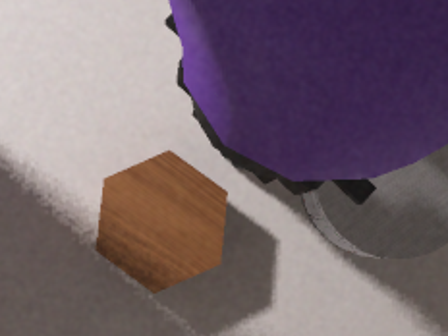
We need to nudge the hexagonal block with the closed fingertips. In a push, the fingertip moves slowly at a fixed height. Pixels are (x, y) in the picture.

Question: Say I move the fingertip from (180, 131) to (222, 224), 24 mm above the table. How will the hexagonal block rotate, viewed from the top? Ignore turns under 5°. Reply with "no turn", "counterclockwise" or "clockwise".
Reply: clockwise
